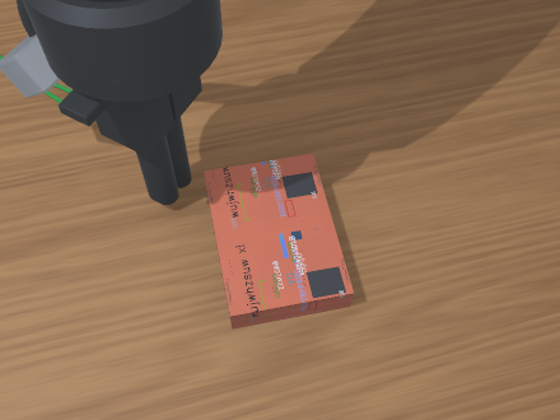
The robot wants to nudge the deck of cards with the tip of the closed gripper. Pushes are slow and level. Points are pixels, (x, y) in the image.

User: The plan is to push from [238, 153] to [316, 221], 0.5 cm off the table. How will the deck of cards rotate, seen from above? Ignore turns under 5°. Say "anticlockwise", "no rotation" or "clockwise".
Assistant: clockwise
